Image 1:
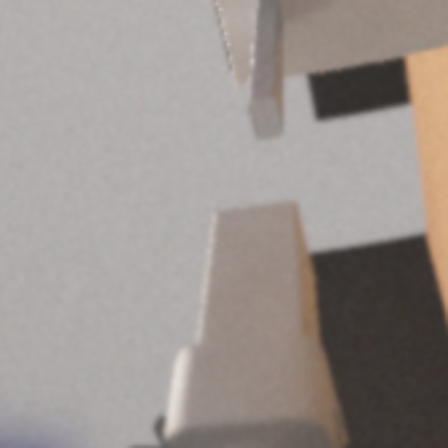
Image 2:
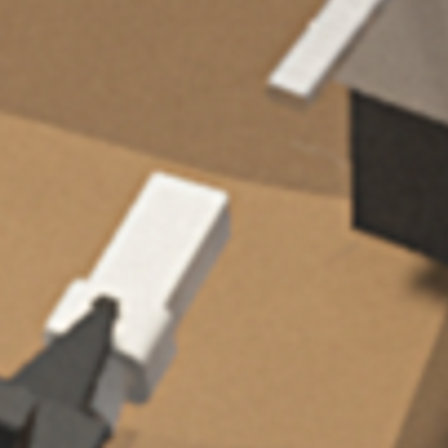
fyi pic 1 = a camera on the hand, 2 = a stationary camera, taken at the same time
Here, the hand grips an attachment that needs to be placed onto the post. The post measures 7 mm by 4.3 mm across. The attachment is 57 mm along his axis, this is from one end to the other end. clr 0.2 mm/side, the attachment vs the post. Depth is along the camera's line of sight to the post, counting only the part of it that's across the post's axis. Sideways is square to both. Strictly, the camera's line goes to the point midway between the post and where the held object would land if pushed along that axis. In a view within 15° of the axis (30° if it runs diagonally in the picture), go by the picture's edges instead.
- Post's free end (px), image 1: [265, 119]
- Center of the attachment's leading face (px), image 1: [265, 245]
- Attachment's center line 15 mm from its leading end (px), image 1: [263, 332]
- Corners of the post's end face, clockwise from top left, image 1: [246, 101], [276, 97], [284, 137], [255, 141]
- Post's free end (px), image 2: [286, 97]
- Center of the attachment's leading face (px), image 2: [193, 204]
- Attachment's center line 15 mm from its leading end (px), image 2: [150, 275]
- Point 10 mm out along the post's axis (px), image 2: [254, 139]
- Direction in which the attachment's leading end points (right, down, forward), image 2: [0.39, -0.72, 0.58]
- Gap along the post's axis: 25.7 mm
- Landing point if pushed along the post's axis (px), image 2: [277, 95]
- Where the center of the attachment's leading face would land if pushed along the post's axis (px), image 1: [269, 128]
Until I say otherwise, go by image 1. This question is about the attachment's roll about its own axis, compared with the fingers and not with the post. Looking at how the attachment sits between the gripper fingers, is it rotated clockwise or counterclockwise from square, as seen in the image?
Counterclockwise
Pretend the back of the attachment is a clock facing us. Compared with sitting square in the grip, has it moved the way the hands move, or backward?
It has moved backward, 12°.
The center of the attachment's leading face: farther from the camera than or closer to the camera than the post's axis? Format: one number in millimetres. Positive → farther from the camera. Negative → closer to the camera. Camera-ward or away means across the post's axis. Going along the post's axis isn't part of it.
1.5
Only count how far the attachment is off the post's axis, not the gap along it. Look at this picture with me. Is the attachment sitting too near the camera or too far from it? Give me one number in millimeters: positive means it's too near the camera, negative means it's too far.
-1.5 mm
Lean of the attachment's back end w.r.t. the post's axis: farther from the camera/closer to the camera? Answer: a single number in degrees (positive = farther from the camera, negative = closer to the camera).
-5
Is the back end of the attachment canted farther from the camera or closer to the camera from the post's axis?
Closer
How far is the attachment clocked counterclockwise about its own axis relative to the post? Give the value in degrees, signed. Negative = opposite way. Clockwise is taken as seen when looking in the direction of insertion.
1
